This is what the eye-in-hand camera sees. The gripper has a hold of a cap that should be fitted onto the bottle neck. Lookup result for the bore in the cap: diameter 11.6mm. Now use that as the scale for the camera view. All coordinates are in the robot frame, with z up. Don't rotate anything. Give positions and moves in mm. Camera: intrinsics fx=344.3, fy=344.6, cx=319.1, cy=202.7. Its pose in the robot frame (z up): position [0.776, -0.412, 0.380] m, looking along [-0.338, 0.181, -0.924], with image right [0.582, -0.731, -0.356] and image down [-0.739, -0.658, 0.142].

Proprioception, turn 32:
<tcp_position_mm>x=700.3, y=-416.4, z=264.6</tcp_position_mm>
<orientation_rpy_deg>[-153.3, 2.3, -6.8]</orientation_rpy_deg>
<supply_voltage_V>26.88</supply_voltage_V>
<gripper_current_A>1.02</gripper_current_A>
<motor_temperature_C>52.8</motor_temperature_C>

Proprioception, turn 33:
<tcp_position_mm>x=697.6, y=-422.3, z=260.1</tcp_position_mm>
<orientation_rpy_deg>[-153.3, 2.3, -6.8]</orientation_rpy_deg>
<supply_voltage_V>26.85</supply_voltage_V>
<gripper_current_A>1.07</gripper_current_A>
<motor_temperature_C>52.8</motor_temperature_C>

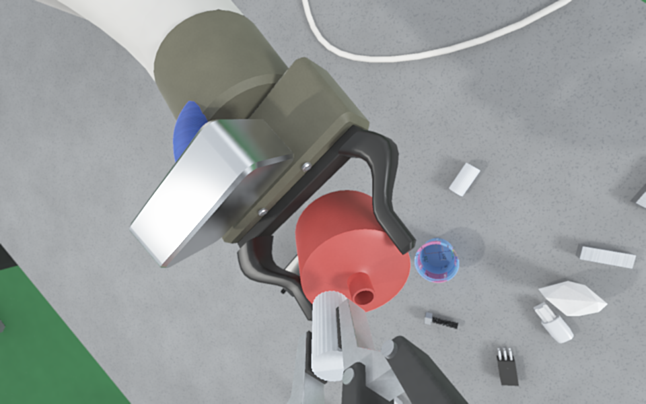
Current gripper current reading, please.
1.07 A

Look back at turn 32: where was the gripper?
x=700.3, y=-416.4, z=264.6

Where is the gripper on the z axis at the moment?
260.1 mm

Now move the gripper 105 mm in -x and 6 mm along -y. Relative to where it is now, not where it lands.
x=-105.0, y=-6.0, z=0.0

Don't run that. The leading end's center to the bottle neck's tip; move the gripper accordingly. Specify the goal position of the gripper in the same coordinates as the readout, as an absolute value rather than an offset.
x=706.7, y=-430.8, z=252.0
